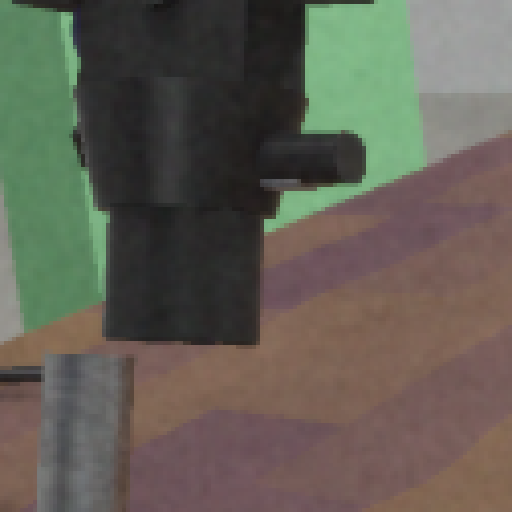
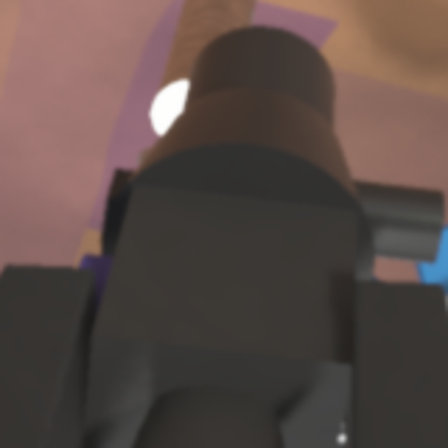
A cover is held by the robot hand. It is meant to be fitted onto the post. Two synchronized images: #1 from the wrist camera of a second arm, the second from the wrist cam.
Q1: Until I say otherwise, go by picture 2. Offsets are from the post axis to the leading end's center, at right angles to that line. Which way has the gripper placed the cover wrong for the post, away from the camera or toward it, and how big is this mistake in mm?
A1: Toward the camera, 6.0 mm.
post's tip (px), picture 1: (89, 354)
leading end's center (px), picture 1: (180, 343)
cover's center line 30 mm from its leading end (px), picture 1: (193, 32)
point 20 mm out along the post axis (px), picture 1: (99, 143)
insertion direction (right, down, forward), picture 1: [-0.04, 0.99, -0.12]
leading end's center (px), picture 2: (262, 87)
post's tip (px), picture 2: (194, 116)
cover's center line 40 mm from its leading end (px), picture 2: (213, 423)
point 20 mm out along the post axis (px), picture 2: (163, 254)
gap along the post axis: 1.4 mm
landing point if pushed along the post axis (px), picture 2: (263, 79)
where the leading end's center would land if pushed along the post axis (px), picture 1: (179, 358)
